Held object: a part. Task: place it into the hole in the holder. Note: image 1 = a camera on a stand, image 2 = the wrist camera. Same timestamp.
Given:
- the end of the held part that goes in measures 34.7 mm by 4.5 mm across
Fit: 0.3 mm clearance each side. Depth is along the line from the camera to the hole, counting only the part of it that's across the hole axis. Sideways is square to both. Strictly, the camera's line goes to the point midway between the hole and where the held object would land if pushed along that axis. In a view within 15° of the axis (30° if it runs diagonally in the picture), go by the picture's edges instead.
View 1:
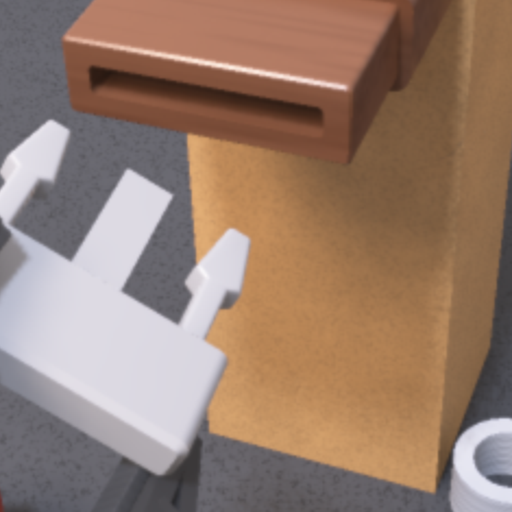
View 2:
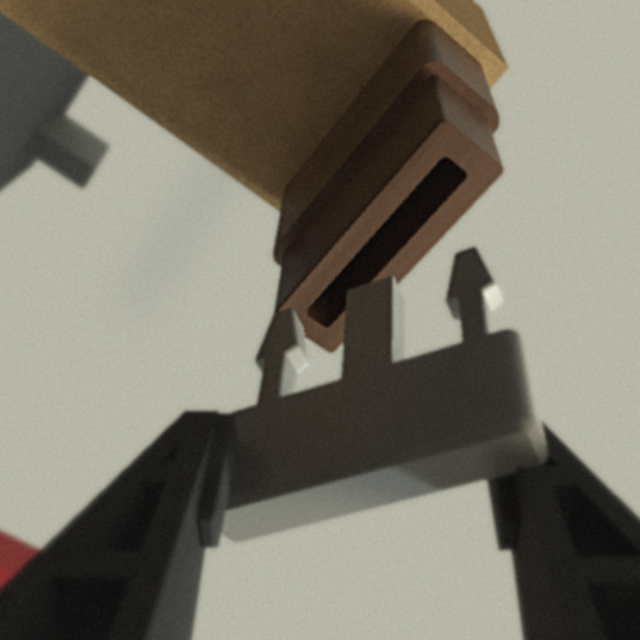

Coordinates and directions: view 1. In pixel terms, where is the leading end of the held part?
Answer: [145, 190]
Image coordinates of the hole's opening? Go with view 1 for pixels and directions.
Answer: [202, 101]
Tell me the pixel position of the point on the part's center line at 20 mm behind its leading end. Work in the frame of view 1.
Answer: [90, 285]
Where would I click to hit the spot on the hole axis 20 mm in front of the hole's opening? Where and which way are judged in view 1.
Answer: [145, 185]
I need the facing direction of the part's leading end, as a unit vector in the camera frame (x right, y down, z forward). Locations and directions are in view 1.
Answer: [0.33, -0.64, 0.70]
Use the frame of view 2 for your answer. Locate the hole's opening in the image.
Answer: [382, 247]
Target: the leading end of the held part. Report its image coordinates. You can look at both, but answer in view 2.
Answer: [375, 293]
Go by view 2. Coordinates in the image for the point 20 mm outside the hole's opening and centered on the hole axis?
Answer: [384, 312]
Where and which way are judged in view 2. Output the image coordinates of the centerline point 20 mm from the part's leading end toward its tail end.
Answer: [372, 383]
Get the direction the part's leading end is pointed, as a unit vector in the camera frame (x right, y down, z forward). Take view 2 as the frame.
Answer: [0.04, -0.66, 0.75]
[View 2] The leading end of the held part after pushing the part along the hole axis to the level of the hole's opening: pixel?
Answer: [374, 235]
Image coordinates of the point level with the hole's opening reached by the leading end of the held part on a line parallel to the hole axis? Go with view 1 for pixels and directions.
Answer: [197, 113]
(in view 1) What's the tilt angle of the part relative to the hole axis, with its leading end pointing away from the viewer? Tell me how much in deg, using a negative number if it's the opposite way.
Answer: 4
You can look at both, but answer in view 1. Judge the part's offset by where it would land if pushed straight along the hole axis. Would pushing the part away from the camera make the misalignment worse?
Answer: Yes
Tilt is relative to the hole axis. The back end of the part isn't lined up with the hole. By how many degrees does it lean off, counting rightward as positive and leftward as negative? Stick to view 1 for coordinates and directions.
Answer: +3°
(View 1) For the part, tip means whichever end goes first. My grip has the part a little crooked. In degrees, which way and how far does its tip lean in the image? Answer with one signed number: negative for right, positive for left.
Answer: 3°
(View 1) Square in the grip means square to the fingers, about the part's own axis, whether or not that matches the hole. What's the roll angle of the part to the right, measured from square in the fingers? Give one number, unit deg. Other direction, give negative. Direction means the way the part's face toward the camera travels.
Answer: -23
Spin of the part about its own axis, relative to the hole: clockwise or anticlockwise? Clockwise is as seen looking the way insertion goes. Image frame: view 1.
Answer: clockwise
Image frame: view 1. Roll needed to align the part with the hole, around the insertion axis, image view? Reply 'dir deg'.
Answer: ccw 29
